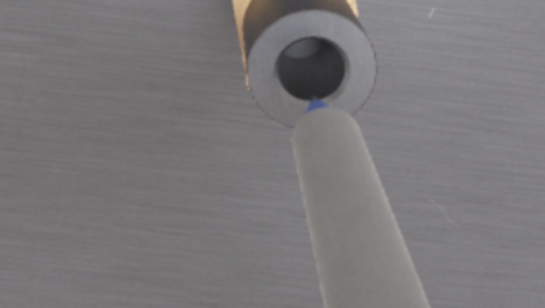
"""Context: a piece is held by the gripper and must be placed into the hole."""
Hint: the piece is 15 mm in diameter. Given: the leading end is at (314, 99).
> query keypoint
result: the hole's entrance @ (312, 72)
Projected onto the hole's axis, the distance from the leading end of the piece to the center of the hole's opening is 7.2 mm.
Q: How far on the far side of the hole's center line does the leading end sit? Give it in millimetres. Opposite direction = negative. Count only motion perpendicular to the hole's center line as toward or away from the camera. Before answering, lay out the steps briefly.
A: Leading end at (314, 99), hole at (312, 72)
Gap along the axis ≈ 7.2 mm
Pushed straight in, it lands at (310, 86)
Its miss has a component of 13.4 px away from the camera
Scale that way ≈ 3.61 px/mm
Offset = 13.4 / 3.61 = 3.7 mm
Answer: 3.7
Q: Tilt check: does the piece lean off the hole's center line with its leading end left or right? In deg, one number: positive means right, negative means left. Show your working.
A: Leading end at (314, 99)
50 mm back along its center line: (353, 231)
If it were straight, that would be at (353, 231)
The difference has a component of 0.0 px left
At about 5.76 px/mm, that's 0.0 / 5.76 = 0.0 mm
Its back end leans asin(0.0 / 50) = 0° that way
Answer: 0
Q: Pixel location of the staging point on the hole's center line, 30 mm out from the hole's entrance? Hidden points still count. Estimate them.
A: (330, 132)
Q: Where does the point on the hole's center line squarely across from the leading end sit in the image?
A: (316, 84)
